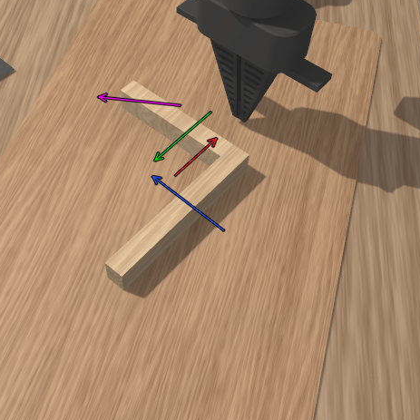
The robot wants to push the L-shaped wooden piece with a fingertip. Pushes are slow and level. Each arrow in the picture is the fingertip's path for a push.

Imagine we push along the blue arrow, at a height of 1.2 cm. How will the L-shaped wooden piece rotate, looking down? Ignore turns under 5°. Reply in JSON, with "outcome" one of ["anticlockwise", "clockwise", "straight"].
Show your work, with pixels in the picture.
The push goes from (223, 230) to (153, 176).
In the picture, it goes mostly left.
The center of mass is at (178, 173).
The push's line passes below the center of mass.
Pushing left, below the center of mass, turns it clockwise.
Answer: {"outcome": "clockwise"}
